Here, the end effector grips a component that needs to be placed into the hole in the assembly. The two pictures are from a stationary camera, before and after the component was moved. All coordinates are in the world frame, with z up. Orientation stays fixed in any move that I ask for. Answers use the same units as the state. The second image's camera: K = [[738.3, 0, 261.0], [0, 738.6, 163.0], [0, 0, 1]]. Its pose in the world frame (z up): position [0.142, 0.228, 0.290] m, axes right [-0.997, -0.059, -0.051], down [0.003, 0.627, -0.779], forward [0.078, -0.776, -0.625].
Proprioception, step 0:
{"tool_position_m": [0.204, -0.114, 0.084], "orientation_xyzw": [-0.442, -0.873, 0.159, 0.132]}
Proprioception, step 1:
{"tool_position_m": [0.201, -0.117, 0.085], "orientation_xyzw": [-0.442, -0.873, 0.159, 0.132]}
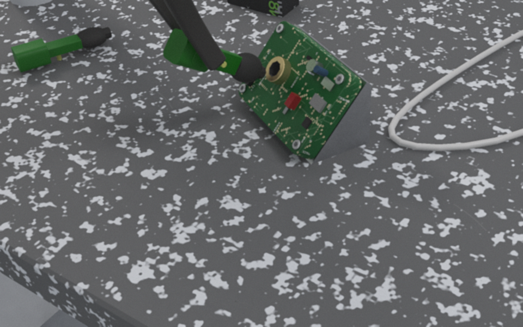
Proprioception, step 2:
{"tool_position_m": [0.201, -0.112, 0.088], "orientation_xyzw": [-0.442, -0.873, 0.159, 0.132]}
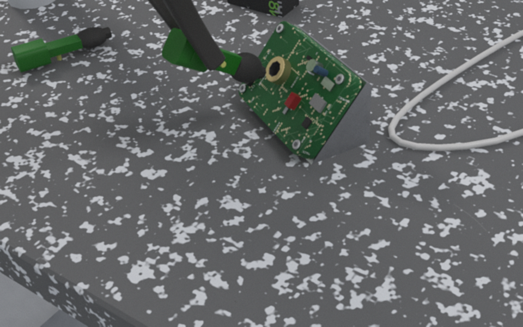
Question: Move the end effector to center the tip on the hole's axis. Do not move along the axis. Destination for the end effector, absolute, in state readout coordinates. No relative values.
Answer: [0.198, -0.114, 0.092]
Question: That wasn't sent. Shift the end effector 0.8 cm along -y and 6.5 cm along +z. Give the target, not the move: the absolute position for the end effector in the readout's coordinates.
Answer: [0.201, -0.120, 0.153]
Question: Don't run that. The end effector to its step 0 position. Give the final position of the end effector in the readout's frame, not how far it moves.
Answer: [0.204, -0.114, 0.084]
